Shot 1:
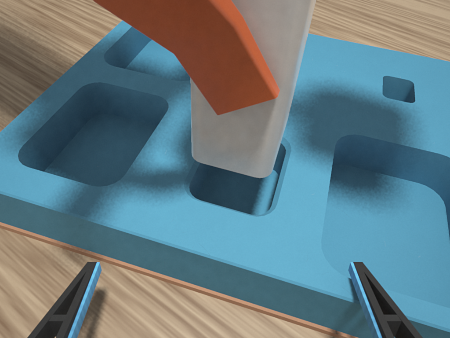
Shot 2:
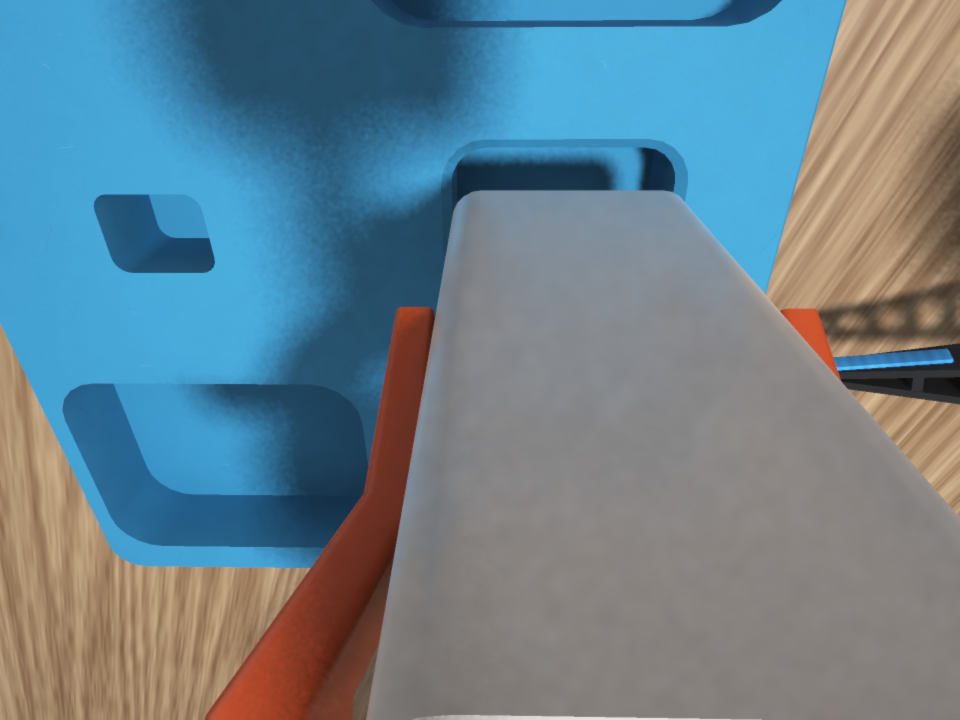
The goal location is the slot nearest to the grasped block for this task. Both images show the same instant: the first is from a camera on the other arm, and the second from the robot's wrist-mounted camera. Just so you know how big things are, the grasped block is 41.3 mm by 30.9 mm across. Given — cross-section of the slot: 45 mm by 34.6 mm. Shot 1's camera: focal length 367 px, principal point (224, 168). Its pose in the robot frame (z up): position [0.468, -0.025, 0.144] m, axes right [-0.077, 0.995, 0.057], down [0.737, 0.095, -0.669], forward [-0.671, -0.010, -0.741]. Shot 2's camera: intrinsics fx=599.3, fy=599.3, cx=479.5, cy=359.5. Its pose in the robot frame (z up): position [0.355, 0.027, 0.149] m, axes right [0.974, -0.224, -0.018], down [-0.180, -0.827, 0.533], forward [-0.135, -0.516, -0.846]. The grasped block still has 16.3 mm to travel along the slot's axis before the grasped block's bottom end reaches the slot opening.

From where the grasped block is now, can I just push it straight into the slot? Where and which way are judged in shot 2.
Yes. It's lined up and straight, so slide it straight in.
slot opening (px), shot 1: (240, 164)
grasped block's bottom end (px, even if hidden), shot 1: (242, 135)
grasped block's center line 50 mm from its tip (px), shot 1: (257, 11)
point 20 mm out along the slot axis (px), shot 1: (245, 129)
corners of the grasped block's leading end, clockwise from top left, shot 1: (222, 98), (287, 113), (267, 180), (190, 159)
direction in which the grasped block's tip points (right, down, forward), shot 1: [-0.06, 0.67, 0.74]
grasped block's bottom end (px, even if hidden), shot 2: (565, 271)
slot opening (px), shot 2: (560, 235)
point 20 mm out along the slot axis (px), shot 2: (570, 275)
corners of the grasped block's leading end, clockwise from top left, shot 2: (456, 193), (686, 193), (660, 340), (460, 339)
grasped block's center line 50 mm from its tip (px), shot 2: (609, 448)
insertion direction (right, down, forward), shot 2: [0.02, -0.53, 0.85]
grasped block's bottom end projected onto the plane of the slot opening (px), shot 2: (557, 239)
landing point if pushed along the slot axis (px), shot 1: (239, 162)
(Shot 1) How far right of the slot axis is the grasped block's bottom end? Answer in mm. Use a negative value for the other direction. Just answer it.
-0.8
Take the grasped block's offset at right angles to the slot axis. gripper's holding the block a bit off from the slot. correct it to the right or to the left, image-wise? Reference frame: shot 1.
to the right
